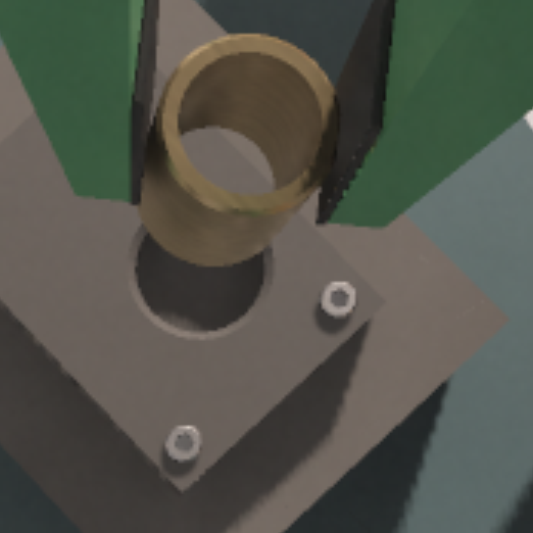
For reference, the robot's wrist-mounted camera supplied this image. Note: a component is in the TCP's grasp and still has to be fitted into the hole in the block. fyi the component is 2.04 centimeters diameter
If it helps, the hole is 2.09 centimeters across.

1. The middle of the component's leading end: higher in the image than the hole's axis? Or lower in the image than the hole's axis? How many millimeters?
Higher, 0.5 mm

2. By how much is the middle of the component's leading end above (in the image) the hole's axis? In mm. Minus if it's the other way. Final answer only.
0.5

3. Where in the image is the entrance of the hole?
(200, 266)

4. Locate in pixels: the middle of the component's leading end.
(213, 187)

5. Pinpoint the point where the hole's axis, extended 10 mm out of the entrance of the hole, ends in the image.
(203, 252)

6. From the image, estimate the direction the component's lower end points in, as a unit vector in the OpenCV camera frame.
[-0.03, 0.06, 1.00]

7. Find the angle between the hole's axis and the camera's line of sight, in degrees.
13 degrees

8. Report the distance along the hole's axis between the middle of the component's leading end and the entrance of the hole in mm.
Unclear from nearly end-on: probably 25 to 49 mm. A side view would help.

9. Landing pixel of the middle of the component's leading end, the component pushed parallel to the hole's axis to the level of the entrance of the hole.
(195, 263)

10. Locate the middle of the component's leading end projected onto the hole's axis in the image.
(218, 191)

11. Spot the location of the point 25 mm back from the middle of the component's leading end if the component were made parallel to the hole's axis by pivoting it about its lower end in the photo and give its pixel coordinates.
(227, 126)
